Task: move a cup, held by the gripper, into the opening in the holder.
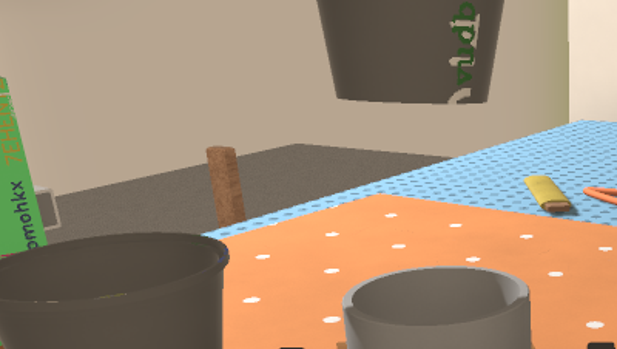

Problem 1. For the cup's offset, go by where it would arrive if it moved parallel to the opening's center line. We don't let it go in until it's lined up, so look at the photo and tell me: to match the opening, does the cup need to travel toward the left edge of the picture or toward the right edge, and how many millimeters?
Toward the right edge, 3 mm

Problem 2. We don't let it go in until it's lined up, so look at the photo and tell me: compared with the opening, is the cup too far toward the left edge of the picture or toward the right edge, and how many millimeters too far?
Toward the left edge, 3 mm

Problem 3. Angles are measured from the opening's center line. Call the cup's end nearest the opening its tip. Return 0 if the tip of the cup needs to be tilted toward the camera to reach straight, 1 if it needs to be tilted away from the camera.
1

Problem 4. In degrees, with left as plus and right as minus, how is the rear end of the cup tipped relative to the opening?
-3°

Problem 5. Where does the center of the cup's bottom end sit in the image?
[412, 99]

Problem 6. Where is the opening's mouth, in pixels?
[436, 292]

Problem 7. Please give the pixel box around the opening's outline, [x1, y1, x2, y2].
[352, 267, 520, 322]

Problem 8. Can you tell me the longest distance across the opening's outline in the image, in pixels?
168 px

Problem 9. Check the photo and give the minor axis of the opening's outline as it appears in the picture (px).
54 px

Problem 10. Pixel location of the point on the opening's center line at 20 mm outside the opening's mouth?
[431, 221]

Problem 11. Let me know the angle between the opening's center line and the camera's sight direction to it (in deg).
71 degrees

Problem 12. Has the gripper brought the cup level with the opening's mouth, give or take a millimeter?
no

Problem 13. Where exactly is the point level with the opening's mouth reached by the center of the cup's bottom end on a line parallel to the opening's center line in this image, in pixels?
[427, 293]
